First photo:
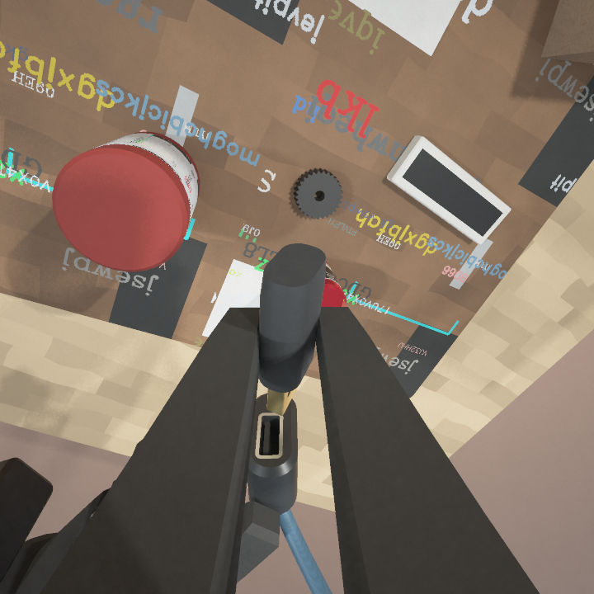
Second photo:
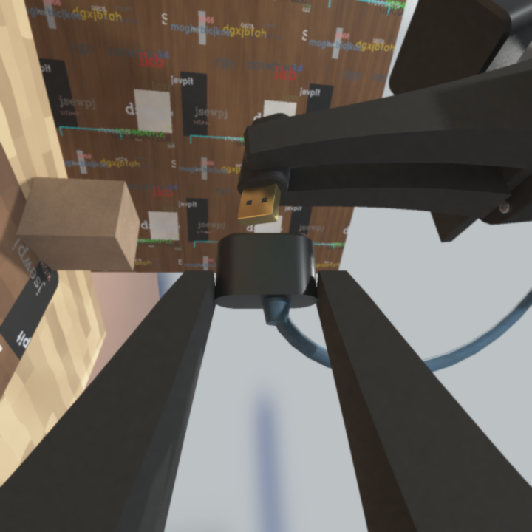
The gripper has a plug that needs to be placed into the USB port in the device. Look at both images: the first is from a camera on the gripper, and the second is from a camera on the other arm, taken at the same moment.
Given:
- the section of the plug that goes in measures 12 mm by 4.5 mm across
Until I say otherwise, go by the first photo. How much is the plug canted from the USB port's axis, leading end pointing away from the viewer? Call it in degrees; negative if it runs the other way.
8

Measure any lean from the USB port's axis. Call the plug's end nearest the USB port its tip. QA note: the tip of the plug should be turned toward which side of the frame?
Right

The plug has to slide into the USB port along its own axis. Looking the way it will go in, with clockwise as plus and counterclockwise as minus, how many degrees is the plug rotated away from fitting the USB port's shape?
+23°

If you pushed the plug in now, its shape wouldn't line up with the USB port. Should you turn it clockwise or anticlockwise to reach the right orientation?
Turn it anticlockwise.

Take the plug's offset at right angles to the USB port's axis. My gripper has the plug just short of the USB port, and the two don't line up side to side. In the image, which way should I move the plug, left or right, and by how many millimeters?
Left, 4.0 mm

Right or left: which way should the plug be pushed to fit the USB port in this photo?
It should be pushed to the left.

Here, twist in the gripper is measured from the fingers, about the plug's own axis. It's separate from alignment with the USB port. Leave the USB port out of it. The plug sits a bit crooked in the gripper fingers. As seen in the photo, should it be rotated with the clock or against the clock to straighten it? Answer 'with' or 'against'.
against

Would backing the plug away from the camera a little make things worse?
Yes

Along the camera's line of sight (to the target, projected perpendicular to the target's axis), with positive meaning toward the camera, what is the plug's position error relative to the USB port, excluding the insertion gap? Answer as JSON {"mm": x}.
{"mm": -5.0}

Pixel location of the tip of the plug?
(284, 395)

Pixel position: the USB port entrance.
(269, 434)

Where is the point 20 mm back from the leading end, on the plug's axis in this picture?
(288, 342)

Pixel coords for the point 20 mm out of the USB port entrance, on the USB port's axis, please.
(267, 378)

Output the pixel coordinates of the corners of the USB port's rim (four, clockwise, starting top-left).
(261, 415), (279, 415), (278, 455), (258, 455)

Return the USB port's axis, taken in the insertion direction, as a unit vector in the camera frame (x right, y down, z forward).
[-0.01, 0.86, 0.52]

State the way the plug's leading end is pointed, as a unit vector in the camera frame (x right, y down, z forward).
[-0.08, 0.78, 0.62]

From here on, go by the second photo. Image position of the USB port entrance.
(274, 240)

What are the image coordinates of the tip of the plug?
(257, 220)

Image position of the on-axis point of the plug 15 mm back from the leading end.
(263, 183)

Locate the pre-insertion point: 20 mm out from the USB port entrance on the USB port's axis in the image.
(273, 183)

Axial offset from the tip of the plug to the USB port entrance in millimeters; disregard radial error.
8.9 mm

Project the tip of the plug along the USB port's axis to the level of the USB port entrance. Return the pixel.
(257, 246)

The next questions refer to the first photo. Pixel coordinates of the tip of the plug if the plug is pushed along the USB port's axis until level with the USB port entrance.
(284, 418)

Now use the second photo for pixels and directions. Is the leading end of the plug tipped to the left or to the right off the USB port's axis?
left

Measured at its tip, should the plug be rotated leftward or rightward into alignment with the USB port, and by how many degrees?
Rightward, 7°

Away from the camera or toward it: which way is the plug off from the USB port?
away

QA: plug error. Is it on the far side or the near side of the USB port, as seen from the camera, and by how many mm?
Far side, 3.7 mm
